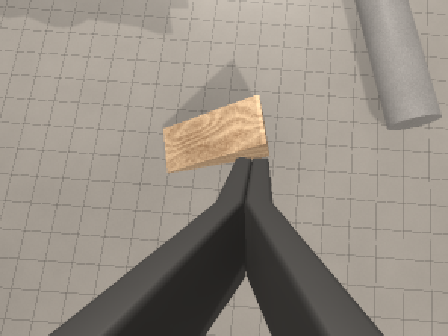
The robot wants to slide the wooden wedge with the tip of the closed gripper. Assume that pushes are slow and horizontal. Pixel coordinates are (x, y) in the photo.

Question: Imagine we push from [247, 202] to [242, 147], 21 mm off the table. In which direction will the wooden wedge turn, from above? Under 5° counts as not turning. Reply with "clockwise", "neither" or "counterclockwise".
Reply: counterclockwise
